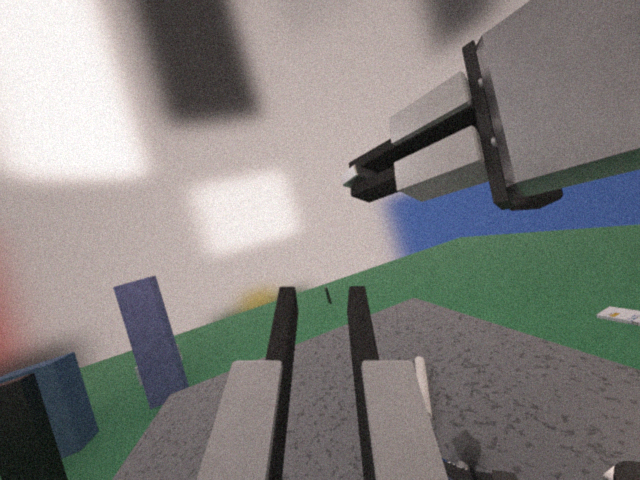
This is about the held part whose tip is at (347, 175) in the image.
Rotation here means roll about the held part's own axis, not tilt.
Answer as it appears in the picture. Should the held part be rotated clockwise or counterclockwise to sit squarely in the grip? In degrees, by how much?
10° clockwise
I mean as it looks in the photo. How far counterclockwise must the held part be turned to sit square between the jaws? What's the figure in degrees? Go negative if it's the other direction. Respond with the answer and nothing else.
-10
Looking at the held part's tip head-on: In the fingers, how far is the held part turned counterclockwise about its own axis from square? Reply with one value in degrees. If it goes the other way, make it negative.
10
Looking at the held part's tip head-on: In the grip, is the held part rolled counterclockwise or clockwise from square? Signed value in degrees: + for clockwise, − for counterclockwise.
-10
